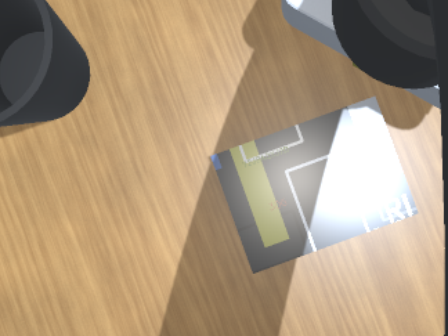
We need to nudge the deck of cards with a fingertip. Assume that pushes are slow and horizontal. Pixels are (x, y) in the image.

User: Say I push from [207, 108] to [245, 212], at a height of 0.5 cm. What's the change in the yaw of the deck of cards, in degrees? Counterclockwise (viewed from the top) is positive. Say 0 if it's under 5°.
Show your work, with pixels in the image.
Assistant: In the image, it goes mostly down.
The center of mass is at [313, 184].
The push's line passes left of the center of mass.
Pushing down, left of the center of mass, turns it counterclockwise.
Answer: 36
